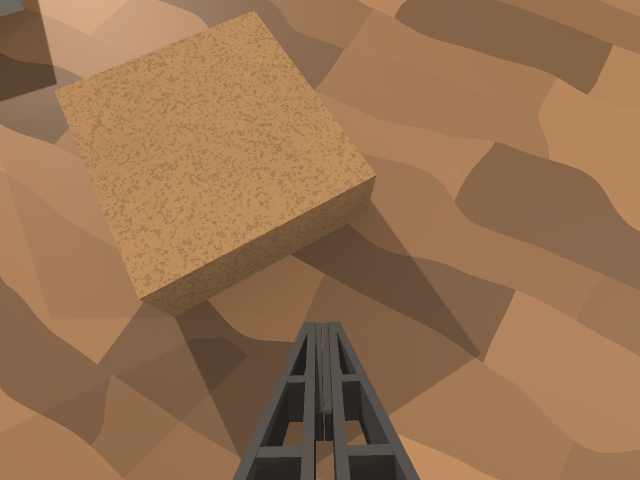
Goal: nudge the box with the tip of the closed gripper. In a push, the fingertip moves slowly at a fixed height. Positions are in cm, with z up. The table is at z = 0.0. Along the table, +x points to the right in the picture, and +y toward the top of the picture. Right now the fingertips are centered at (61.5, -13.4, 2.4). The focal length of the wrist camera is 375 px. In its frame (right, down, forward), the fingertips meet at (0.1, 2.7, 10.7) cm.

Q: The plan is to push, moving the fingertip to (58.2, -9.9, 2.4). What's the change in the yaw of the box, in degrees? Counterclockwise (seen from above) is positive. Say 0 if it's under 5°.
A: -9

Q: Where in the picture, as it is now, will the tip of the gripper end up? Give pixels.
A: (218, 223)
